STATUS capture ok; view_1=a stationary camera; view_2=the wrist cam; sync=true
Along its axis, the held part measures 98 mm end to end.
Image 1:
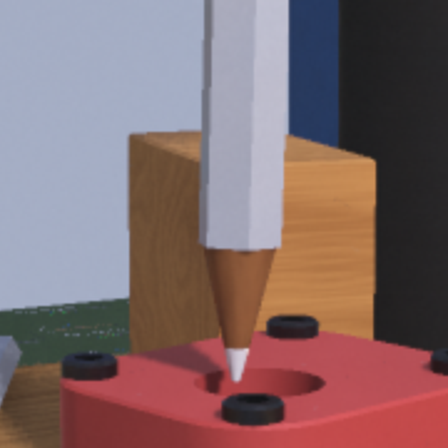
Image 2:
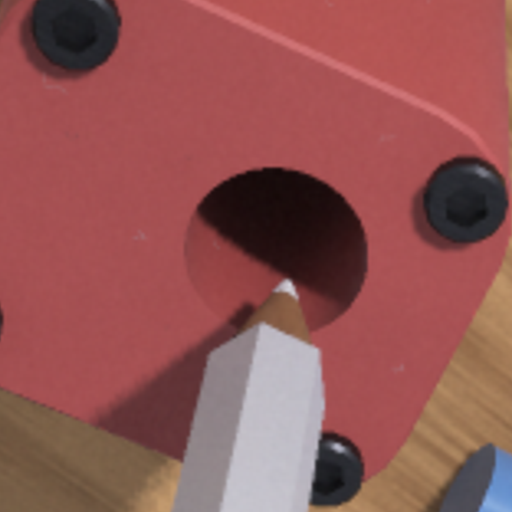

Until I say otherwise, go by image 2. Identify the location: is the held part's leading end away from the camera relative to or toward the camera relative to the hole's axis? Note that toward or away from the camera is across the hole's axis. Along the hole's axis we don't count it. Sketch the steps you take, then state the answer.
Image 2: leading end at (286, 285), hole at (276, 254)
Image 1: leading end at (235, 380), hole at (259, 382)
Let g be the gap along the axis, d the offset away from image 2's camera, and s the offset to the right in image 2
s ≈ 1.1 mm
In image 2 it looks 2.3 mm out along the axis: 0.46 g + 0.89 d - 0.01 s = 2.3
In image 1 it looks 0.2 mm out along the axis: 0.97 g + 0.11 d - 0.2 s = 0.2
Solving: g = 0.1 mm, d = 2.5 mm
Final answer: Away

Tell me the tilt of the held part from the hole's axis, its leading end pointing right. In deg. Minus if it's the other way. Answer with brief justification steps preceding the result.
Leading end at (286, 285)
30 mm back along its center line: (248, 475)
If it were straight, that would be at (265, 480)
The difference has a component of 18.2 px left
At about 13.58 px/mm, that's 18.2 / 13.58 = 1.3 mm
Its tail end leans asin(1.3 / 30) = 2° that way, so its leading end points right
Final answer: 2

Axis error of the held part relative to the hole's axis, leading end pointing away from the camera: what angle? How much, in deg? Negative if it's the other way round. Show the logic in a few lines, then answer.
If it were straight, the held part would be seen about 28° from end-on
It's seen about 28° from end-on
Its tail end leans 28 - 28 = 0°
Final answer: 0
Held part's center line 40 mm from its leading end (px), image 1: (245, 29)
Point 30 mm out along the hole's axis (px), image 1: (259, 121)
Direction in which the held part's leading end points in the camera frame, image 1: [-0.02, 0.99, 0.17]
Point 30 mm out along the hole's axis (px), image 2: (253, 448)
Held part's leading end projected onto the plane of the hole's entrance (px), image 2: (286, 284)
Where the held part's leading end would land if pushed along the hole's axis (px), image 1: (235, 382)

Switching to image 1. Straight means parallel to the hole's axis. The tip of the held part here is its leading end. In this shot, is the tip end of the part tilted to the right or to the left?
It's tilted to the left.

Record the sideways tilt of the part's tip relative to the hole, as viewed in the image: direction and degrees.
Left, 2°
